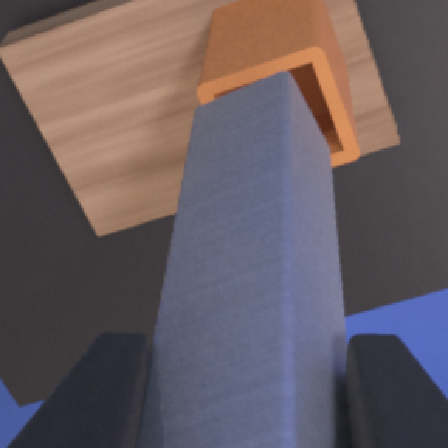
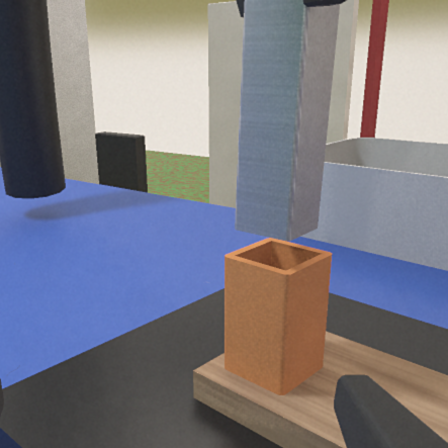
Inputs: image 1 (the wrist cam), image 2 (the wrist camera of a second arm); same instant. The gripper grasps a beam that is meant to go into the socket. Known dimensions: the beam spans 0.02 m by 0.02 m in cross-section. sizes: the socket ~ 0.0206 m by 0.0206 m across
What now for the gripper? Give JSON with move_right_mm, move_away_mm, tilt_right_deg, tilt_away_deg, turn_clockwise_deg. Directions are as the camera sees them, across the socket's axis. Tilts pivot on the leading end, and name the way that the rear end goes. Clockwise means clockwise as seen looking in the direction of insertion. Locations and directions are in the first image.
{"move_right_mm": 3.3, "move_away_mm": 3.3, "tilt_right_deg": 0, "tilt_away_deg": -2, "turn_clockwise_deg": 6}
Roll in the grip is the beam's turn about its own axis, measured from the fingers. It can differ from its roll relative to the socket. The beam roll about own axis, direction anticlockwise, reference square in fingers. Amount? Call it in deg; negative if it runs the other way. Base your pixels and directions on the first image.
27
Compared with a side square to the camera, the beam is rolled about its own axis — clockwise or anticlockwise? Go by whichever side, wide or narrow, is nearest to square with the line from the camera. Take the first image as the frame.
Anticlockwise
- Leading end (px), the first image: [262, 132]
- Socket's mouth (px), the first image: [279, 123]
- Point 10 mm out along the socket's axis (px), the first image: [279, 146]
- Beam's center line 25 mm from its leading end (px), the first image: [259, 206]
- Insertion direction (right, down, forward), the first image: [0.01, -0.48, 0.87]
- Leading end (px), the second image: [276, 228]
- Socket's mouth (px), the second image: [278, 254]
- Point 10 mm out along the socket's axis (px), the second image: [279, 225]
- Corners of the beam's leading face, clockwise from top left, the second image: [232, 229], [265, 216], [319, 227], [288, 241]
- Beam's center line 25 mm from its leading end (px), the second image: [282, 148]
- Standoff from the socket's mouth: 10.5 mm
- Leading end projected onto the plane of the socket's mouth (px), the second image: [275, 259]
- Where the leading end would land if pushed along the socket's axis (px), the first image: [263, 107]
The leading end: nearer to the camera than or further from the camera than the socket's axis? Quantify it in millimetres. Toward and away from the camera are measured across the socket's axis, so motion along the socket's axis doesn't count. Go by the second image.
4.6 mm nearer
